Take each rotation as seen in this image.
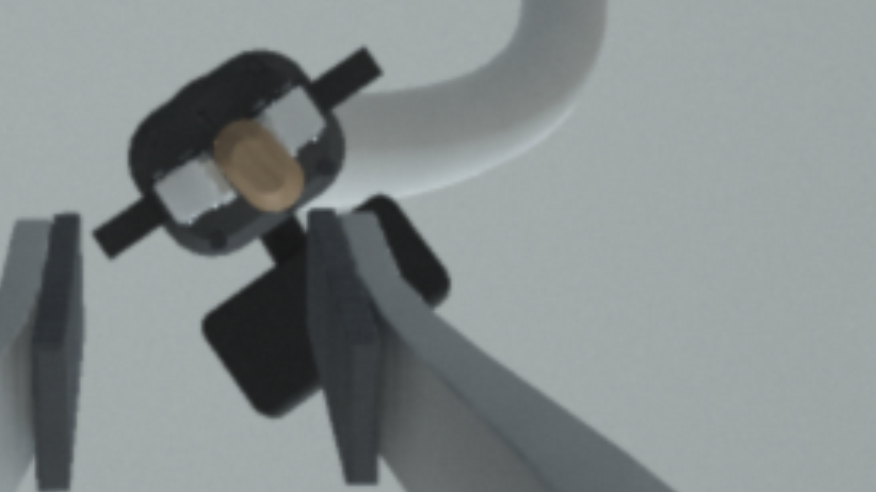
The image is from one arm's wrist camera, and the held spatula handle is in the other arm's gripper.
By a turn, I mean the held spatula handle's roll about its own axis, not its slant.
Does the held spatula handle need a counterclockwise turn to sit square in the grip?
no

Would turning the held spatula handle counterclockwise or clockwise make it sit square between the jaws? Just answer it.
clockwise
